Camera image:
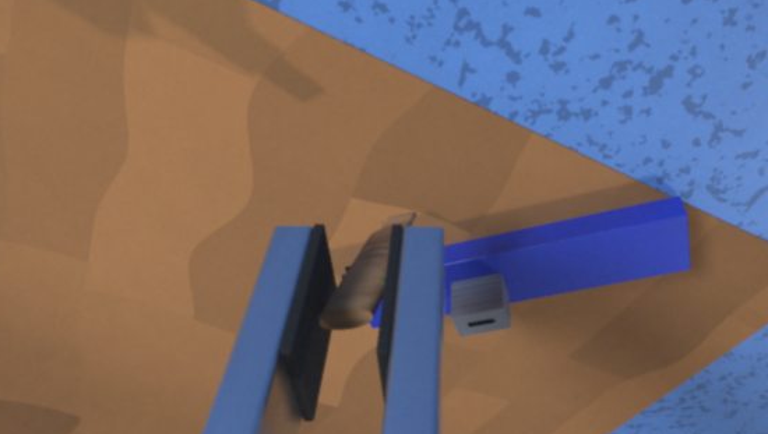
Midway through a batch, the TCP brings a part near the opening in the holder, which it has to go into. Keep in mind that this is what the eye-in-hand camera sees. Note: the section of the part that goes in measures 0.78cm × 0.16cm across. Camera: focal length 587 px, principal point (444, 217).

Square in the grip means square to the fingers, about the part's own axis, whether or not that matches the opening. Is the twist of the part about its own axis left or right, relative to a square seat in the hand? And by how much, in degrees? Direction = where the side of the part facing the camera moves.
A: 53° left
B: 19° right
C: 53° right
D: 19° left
D
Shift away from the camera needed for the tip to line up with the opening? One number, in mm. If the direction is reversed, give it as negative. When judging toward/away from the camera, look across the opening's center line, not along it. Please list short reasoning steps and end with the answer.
Tip at (402, 216), opening at (481, 322)
Gap along the axis ≈ 1.9 mm
Pushed straight in, it lands at (402, 211)
Its miss has a component of 108.4 px closer to the camera
Scale that way ≈ 2.58 px/mm
Offset = 108.4 / 2.58 = 42.0 mm
So: 42.0
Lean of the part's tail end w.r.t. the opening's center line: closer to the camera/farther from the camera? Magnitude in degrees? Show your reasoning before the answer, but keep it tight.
Tip at (402, 216)
30 mm back along its center line: (360, 290)
If it were straight, that would be at (391, 316)
The difference has a component of 20.6 px closer to the camera
At about 3.28 px/mm, that's 20.6 / 3.28 = 6.3 mm
Its tail end leans asin(6.3 / 30) = 12° that way, so its tip points farther from the camera
So: closer, 12°
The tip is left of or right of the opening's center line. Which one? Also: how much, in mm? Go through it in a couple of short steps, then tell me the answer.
Tip at (402, 216), opening at (481, 322)
Gap along the axis ≈ 1.9 mm
Pushed straight in, it lands at (402, 211)
Its miss has a component of 80.4 px left
Scale that way ≈ 3.78 px/mm
Offset = 80.4 / 3.78 = 21.3 mm
So: left, 21.3 mm
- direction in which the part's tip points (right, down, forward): [0.21, -0.48, 0.85]
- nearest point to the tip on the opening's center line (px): (481, 328)
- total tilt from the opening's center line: 17°
